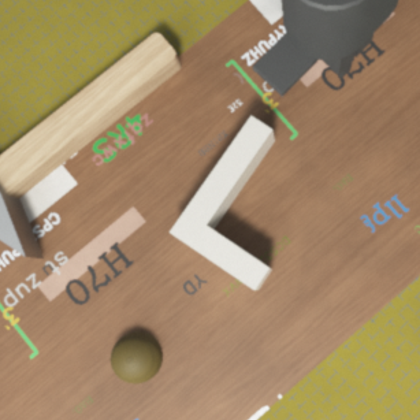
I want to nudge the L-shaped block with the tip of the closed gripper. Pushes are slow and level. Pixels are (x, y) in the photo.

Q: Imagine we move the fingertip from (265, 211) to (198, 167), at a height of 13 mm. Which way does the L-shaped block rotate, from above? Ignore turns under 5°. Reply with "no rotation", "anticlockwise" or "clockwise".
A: anticlockwise
